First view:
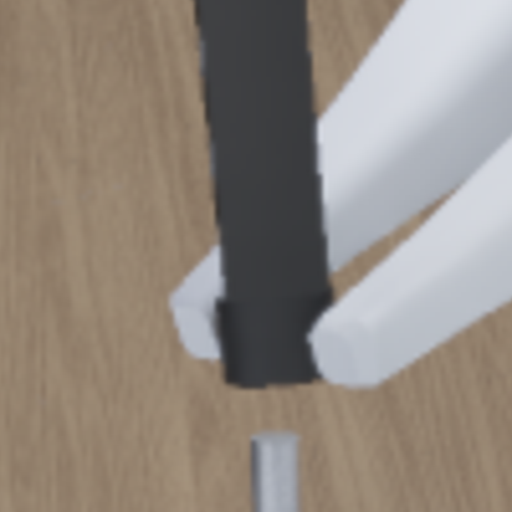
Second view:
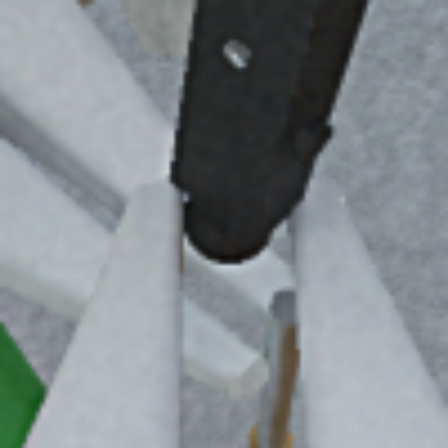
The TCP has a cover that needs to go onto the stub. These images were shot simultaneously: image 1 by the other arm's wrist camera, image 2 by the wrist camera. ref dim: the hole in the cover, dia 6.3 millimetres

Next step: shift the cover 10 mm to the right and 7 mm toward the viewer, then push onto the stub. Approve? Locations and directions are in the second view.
Not yet. Tilt the cover's back end 5° to the left, pivoting on its leading end. Then make that move, and guide it straight on.
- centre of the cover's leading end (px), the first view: [283, 378]
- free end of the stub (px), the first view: [274, 437]
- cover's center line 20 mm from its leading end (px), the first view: [265, 193]
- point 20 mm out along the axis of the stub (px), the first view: [269, 269]
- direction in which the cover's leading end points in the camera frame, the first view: [0.10, 0.96, 0.25]
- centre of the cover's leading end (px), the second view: [227, 224]
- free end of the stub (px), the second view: [289, 306]
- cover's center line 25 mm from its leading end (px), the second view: [249, 132]
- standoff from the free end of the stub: 10 mm
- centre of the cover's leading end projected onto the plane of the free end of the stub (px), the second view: [226, 255]
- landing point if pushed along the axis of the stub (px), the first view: [285, 463]
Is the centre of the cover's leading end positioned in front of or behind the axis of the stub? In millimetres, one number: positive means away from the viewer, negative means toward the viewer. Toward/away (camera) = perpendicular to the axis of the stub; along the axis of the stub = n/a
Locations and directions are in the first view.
-12
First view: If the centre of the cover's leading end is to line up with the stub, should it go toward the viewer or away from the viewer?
away
